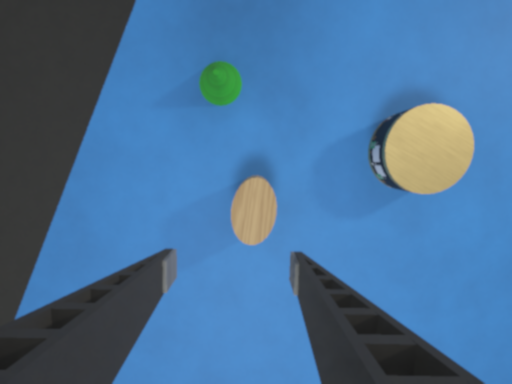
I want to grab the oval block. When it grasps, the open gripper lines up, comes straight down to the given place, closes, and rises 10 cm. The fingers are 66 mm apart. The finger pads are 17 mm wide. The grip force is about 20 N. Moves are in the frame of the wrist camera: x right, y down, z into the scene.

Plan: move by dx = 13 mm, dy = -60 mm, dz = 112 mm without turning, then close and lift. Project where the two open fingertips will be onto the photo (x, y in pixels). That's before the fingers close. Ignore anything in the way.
(224, 174) and (287, 175)

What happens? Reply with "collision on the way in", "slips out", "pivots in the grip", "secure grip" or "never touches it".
slips out

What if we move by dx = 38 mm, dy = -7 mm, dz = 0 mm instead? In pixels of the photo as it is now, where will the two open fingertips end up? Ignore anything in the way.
(242, 251) and (354, 254)

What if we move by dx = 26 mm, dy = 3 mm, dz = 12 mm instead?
(223, 262) and (327, 264)
